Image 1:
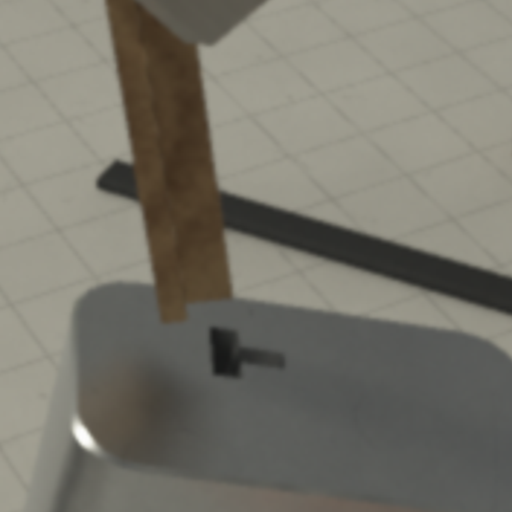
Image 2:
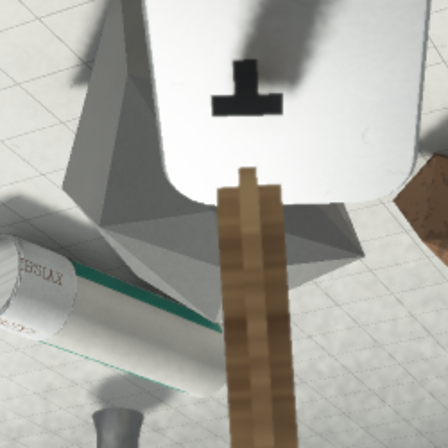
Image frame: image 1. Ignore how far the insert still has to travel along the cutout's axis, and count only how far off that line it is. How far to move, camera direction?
2 mm away from the camera.
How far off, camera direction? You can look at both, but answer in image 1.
2 mm too close to the camera.
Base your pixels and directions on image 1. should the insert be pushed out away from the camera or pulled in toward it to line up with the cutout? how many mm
pushed out away from the camera, 2 mm
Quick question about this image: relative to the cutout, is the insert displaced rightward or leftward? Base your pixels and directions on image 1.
It's displaced leftward.
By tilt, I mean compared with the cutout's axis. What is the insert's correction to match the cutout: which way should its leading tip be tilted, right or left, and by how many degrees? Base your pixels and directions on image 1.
Left, 19 degrees
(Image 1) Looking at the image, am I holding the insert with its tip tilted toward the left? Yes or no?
No
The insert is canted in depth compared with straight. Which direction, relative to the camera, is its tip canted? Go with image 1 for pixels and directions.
Away from the camera
